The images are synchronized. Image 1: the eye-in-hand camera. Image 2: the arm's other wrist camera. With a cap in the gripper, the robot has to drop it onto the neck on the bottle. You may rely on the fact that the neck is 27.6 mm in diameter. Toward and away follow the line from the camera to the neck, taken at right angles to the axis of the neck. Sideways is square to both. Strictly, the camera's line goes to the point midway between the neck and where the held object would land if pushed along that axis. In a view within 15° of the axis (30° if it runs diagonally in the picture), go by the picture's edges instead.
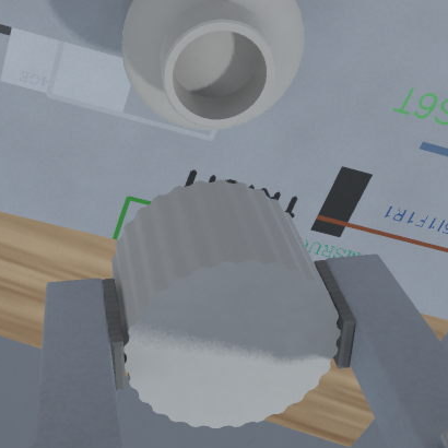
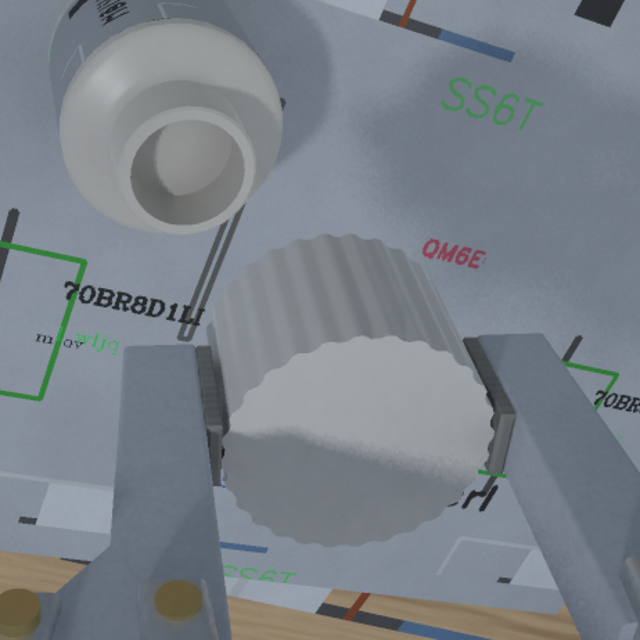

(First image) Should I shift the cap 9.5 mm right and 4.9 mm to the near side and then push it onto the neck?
No. Tilt the cap's tail end 5 degrees left, pivoting on its leading end. Then make that move, and push it straight on.
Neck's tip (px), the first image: (219, 76)
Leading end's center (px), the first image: (206, 263)
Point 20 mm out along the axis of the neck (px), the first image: (227, 112)
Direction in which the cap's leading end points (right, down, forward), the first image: [-0.09, -0.56, 0.82]
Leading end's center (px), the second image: (324, 338)
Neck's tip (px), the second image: (188, 174)
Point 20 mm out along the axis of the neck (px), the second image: (205, 222)
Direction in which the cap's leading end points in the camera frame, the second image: [-0.09, -0.56, 0.82]
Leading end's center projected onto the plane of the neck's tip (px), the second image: (231, 140)
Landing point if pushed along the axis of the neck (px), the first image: (184, 103)
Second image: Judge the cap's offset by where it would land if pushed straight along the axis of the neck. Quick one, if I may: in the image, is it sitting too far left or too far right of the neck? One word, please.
right
